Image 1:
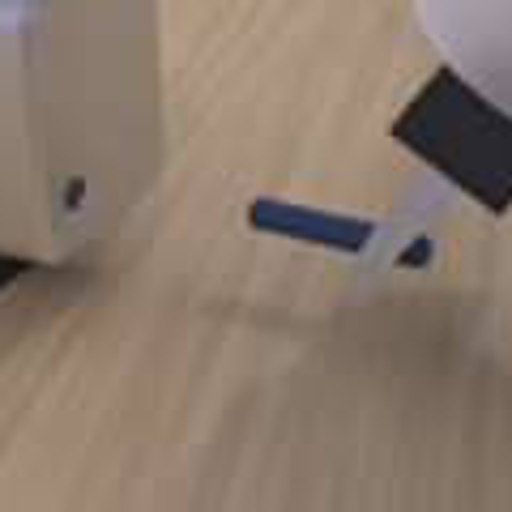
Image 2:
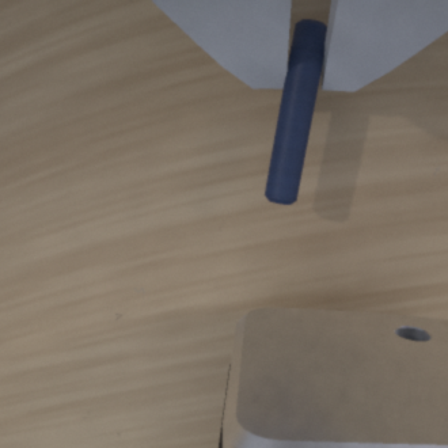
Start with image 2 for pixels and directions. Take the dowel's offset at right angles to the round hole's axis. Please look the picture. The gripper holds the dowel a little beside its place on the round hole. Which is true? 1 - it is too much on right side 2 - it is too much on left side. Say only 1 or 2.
2
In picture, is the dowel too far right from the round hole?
No
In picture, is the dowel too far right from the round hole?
No
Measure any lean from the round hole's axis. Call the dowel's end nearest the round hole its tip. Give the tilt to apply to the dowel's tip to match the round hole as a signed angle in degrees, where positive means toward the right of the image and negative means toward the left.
+7°
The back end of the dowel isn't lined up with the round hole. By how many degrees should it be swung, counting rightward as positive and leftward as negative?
-7°
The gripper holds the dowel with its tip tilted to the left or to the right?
The tip is tilted to the left.
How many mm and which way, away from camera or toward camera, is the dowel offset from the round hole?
7 mm away from the camera.
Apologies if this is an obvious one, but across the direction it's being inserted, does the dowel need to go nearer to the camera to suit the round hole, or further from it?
nearer
